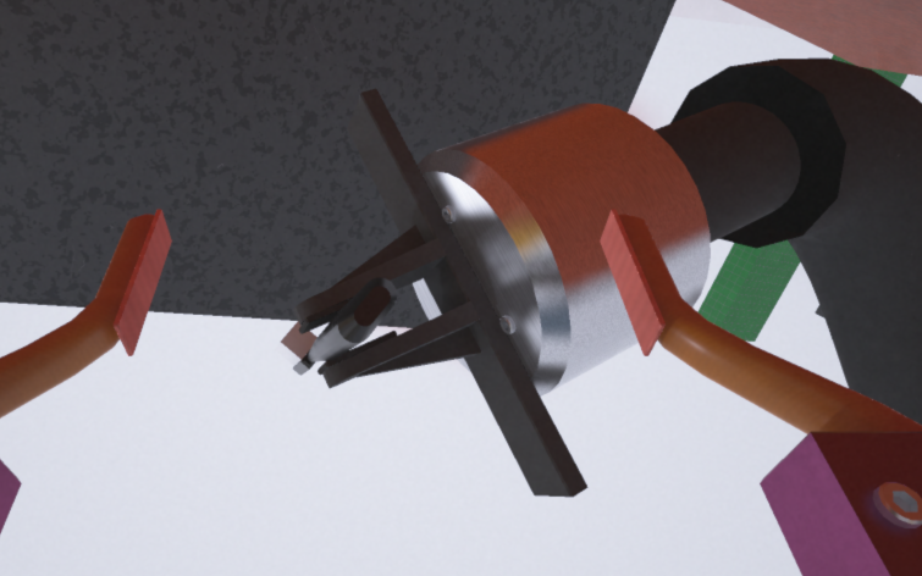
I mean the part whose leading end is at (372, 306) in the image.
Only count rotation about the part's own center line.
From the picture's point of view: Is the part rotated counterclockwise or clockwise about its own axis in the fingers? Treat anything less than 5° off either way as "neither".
counterclockwise
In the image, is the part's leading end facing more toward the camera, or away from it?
toward
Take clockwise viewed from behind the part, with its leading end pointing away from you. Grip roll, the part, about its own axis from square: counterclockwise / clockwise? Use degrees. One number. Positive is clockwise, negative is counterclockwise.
26.2
